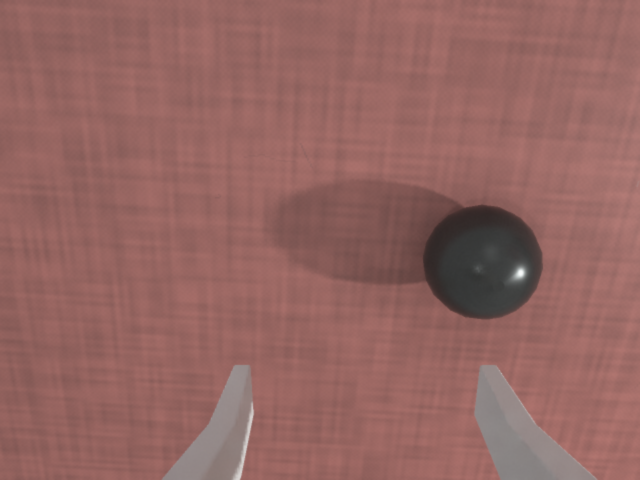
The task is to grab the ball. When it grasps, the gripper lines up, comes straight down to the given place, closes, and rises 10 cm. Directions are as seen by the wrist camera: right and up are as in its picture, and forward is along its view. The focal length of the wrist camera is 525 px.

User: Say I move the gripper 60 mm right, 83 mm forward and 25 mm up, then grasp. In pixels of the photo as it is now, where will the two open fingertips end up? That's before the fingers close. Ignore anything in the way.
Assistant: [417, 275] and [559, 275]

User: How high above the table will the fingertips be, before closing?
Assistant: 25 mm

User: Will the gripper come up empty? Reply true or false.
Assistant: false

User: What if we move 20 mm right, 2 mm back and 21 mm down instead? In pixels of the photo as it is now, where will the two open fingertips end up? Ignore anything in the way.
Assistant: [326, 471] and [555, 472]

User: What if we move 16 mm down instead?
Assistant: [252, 450] and [476, 451]
